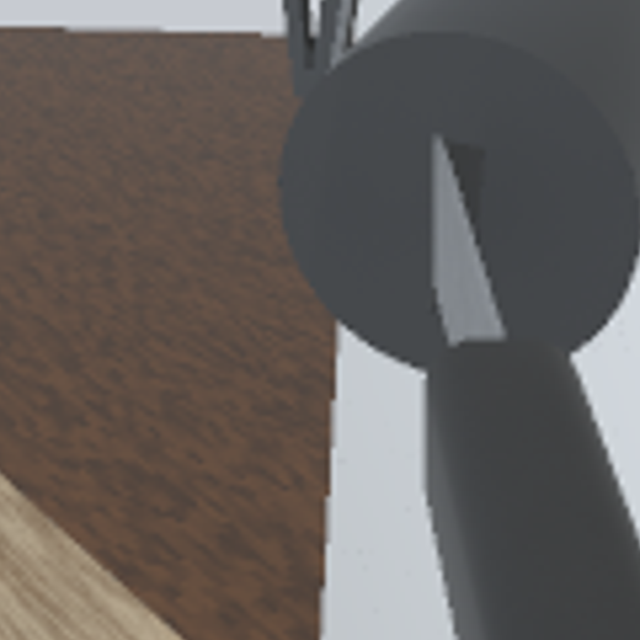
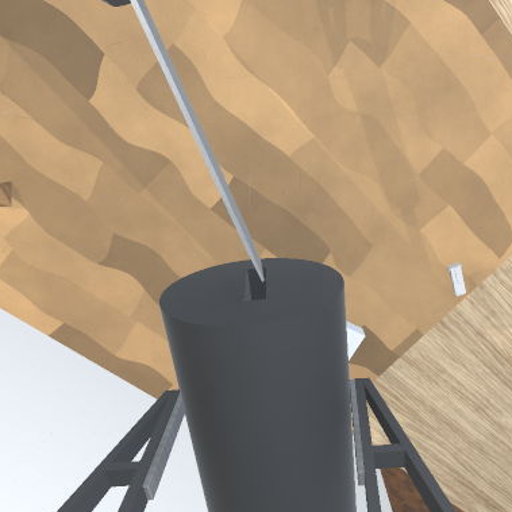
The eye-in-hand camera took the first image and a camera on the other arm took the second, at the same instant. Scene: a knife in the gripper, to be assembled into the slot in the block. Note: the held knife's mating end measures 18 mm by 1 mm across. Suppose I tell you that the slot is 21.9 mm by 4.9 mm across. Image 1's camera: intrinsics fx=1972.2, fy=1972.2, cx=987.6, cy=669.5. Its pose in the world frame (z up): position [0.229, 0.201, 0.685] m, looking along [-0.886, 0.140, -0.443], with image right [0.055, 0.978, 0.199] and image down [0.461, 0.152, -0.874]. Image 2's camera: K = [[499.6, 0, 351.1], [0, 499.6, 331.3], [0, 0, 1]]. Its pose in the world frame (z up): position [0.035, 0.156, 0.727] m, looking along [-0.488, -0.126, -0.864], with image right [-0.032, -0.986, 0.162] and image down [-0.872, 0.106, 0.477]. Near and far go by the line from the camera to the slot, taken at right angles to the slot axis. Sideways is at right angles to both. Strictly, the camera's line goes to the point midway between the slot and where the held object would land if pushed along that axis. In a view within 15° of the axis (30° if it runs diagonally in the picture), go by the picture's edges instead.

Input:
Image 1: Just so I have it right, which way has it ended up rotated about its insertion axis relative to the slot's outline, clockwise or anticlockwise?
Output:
Anticlockwise
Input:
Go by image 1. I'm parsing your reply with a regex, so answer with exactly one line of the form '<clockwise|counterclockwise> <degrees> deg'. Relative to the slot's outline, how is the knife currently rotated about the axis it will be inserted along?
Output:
counterclockwise 3.8 deg
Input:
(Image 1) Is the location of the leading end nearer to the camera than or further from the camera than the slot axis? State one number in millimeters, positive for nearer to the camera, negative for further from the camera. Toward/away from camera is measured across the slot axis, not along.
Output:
3
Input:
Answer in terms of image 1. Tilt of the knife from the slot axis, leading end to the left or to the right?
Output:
left
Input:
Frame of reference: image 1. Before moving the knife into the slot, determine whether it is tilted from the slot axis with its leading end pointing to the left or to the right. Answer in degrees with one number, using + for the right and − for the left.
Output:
-16.0
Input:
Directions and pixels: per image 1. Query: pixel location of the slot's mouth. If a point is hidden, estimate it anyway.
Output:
[456, 231]
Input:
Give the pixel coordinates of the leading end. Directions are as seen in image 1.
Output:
[435, 205]
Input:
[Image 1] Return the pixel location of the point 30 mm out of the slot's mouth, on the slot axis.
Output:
[406, 317]
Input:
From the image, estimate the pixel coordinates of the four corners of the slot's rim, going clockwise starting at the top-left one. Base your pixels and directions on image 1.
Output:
[442, 140], [484, 148], [469, 319], [429, 312]
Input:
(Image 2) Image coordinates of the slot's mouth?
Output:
[255, 283]
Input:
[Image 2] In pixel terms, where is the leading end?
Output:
[261, 270]
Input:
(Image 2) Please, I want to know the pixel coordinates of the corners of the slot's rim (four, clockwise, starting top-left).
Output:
[247, 269], [266, 267], [266, 298], [243, 301]
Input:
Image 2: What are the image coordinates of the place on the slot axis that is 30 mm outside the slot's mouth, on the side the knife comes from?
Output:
[238, 153]
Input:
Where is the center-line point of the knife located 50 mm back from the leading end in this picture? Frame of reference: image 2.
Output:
[153, 35]
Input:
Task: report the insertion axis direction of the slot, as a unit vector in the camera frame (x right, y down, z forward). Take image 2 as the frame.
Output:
[0.04, 0.89, 0.45]
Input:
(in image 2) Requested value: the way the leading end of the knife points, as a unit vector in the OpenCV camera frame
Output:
[0.33, 0.84, 0.43]
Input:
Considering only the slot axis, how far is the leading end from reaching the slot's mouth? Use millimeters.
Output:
5 mm
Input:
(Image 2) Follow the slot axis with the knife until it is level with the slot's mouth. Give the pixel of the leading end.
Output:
[263, 288]
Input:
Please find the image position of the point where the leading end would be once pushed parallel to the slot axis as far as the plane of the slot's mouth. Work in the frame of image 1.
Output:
[443, 193]
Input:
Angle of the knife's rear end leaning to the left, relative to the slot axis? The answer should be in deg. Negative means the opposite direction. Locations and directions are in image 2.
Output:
16.5
